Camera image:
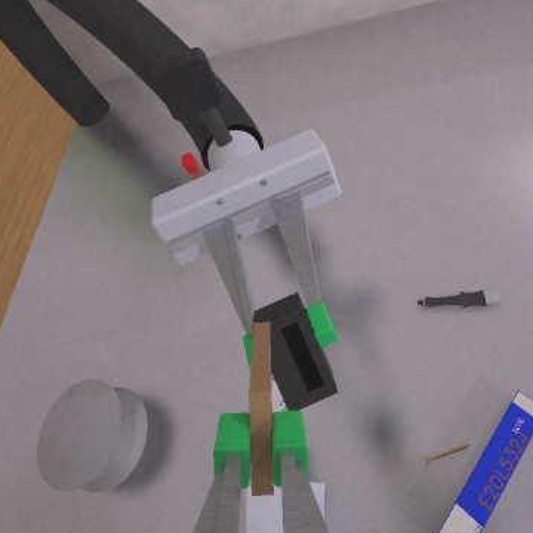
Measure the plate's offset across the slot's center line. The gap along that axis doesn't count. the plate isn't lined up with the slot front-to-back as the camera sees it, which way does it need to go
back, away from the camera
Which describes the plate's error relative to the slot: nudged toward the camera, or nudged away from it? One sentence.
It's nudged toward the camera.
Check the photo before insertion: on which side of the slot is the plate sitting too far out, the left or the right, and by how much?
The left, 18.1 mm
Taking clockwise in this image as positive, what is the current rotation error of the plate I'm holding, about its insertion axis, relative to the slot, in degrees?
+22°
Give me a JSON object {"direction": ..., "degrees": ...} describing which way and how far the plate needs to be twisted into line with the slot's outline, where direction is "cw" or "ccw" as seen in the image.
{"direction": "ccw", "degrees": 22}
